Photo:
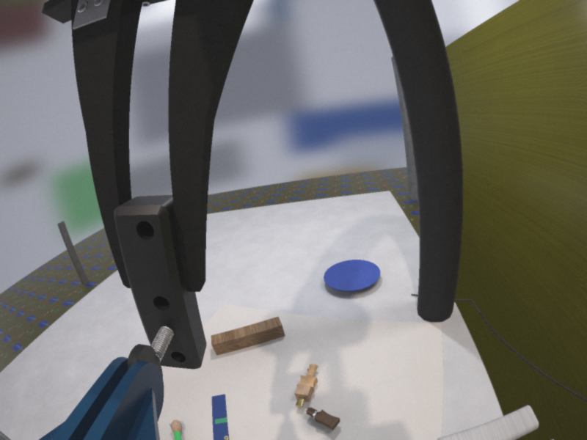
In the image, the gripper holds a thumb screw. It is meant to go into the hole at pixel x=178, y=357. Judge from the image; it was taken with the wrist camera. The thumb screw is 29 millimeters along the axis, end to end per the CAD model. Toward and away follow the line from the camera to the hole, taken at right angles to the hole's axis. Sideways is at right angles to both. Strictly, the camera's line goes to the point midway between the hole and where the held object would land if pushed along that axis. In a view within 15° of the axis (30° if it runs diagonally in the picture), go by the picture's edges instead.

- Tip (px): (166, 331)
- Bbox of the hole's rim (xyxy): [171, 351, 185, 362]
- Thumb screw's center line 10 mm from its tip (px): (157, 349)
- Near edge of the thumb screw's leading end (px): (168, 327)
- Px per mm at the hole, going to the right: 2.4
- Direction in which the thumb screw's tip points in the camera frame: [-0.02, -0.32, 0.95]
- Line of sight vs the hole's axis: 51.4°
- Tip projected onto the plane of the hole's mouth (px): (167, 331)
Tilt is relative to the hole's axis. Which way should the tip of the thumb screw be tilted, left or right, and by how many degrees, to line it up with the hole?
Left, 2.5 degrees
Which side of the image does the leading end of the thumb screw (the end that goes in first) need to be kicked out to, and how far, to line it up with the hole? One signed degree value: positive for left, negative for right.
2.5°
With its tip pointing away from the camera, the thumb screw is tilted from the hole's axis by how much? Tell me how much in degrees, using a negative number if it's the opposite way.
-1.8
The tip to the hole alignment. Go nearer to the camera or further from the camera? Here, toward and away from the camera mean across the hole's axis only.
Further
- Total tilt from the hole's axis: 3.1°
